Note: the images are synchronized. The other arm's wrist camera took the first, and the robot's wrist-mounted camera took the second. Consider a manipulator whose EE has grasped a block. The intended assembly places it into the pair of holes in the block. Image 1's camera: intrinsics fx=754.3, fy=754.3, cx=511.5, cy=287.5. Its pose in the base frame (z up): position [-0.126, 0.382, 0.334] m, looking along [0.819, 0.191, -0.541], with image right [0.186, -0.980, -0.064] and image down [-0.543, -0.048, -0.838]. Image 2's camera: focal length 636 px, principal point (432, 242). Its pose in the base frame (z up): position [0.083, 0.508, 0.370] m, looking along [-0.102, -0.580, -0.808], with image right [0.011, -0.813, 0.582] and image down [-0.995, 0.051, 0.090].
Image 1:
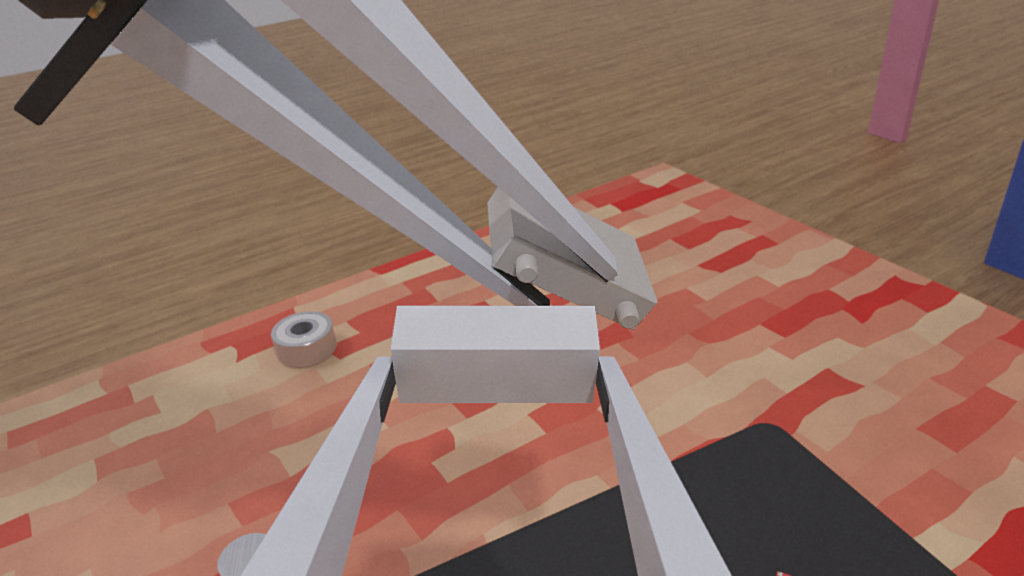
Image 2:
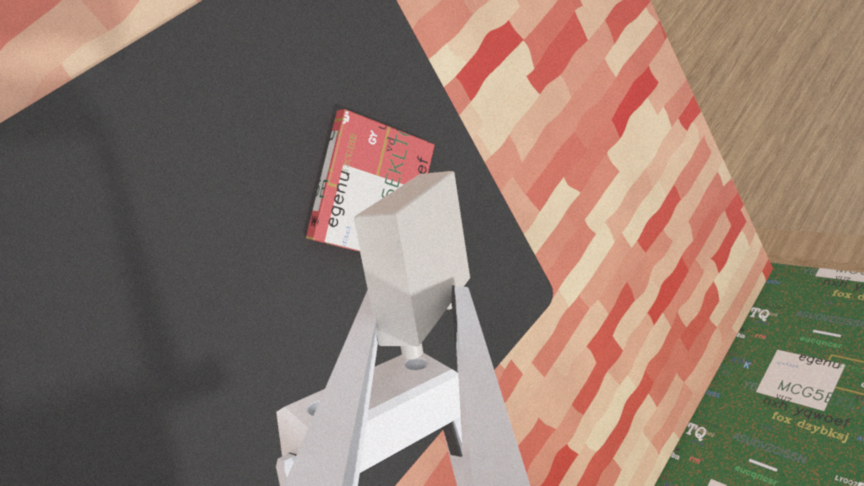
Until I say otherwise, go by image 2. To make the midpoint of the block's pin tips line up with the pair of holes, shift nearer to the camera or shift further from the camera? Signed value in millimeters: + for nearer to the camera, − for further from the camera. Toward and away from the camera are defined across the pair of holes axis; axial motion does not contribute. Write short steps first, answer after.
Image 2: leading end at (432, 329), pair of holes at (370, 384)
Image 1: leading end at (580, 299), pair of holes at (499, 332)
Let g be the gap along the axis, d the offset away from image 2's camera, and s the offset to the right in image 2
s ≈ 18.3 mm
In image 2 it looks 14.0 mm out along the axis: 0.84 g + 0.54 d - 0.03 s = 14.0
In image 1 it looks 9.0 mm out along the axis: 0.73 g - 0.54 d + 0.42 s = 9.0
Solving: g = 10.1 mm, d = 11.2 mm
So: +11.2
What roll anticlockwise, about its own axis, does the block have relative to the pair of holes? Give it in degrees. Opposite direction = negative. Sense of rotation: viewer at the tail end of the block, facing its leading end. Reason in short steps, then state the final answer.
Across its leading end, its midline runs from (424, 329) to (441, 329)
Matched to the pair of holes, that would run from (426, 327) to (438, 331)
So it's rolled about 31° anticlockwise
So: +31
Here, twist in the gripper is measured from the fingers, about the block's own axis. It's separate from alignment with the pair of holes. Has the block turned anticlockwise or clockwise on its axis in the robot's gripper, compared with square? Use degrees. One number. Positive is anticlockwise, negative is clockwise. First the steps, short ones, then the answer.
Across its leading end, its midline runs from (424, 329) to (441, 329)
Square in the fingers, that would run from (423, 330) to (441, 327)
So it's rolled about 19° clockwise
So: -19
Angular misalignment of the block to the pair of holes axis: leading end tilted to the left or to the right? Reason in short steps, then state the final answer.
Leading end at (432, 329)
30 mm back along its center line: (415, 230)
If it were straight, that would be at (429, 231)
The difference has a component of 13.6 px to the left
At about 3.62 px/mm, that's 13.6 / 3.62 = 3.8 mm
Its tail end leans asin(3.8 / 30) = 7° that way, so its leading end points to the right
So: Right
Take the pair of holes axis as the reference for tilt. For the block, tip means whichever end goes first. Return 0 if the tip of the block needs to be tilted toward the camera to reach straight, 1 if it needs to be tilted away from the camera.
1
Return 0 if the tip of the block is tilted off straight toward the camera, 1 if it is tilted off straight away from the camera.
0
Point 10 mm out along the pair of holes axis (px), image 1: (499, 305)
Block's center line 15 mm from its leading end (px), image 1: (573, 267)
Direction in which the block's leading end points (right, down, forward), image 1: [0.06, 0.58, -0.81]
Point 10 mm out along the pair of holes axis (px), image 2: (368, 352)
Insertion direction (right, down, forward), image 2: [0.03, 0.94, 0.35]
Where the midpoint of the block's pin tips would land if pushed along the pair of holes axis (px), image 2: (433, 359)
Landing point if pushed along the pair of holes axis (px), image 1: (582, 327)
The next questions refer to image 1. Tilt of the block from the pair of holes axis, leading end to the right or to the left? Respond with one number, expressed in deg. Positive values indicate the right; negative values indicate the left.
+4
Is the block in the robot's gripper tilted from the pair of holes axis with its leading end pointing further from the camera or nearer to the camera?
Nearer
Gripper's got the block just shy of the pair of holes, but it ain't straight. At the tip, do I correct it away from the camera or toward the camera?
Away
